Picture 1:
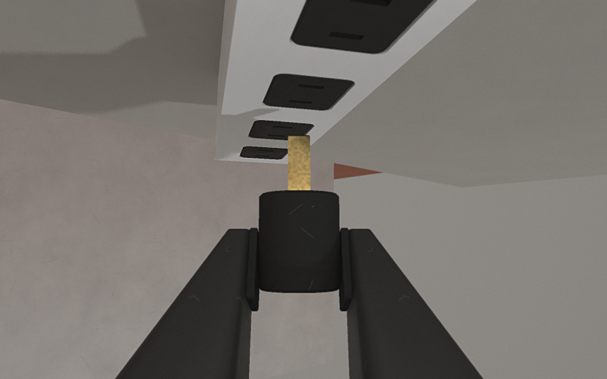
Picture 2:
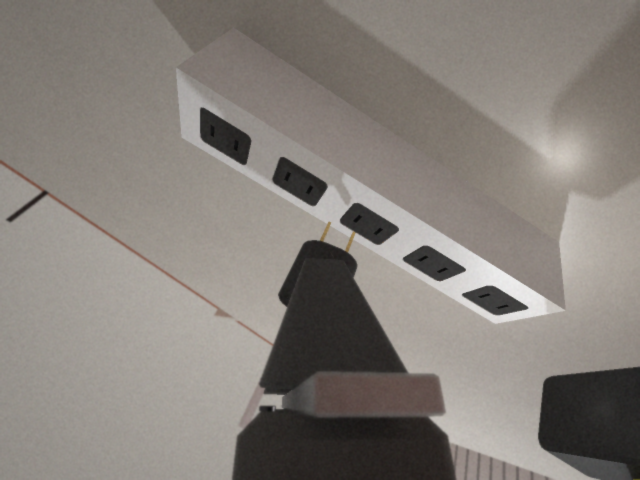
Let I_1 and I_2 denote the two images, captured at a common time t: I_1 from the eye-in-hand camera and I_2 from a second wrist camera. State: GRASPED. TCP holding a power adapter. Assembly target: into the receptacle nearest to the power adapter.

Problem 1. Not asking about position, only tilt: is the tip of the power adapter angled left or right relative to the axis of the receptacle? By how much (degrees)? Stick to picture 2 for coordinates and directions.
1 degree left
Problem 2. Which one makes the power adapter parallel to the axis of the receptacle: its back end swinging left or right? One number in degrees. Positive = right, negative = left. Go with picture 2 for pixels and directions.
-1
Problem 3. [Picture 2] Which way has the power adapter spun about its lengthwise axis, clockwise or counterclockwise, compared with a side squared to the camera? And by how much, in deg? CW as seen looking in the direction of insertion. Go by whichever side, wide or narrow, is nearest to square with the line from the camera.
1 degree counterclockwise
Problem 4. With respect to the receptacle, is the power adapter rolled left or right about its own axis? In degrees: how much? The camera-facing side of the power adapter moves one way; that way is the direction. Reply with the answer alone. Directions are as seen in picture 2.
13 degrees left
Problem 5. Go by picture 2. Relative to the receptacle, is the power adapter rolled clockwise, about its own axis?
No
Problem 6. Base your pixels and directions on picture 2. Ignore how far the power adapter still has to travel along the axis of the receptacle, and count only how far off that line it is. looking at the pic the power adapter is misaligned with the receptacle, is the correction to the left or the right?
to the right
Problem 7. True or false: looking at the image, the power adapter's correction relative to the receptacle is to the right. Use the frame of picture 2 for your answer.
True
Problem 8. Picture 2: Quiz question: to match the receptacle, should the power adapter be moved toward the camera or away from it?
Away from it
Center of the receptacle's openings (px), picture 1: (305, 94)
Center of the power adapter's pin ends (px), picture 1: (299, 141)
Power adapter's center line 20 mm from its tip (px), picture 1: (299, 206)
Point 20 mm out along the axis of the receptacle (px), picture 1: (304, 165)
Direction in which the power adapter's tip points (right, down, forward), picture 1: [0.00, -0.99, 0.14]
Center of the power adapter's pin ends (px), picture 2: (341, 229)
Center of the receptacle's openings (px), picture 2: (367, 225)
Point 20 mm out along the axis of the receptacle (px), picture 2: (356, 255)
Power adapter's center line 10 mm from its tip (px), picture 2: (334, 245)
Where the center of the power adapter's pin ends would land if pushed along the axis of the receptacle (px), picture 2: (347, 214)
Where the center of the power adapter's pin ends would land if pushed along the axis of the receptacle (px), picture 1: (299, 107)
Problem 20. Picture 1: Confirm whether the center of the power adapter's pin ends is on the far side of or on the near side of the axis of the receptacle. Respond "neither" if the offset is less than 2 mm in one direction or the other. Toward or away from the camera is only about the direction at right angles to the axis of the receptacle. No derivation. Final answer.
Far side
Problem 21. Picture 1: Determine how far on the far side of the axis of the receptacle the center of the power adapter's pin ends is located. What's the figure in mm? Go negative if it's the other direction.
11.6
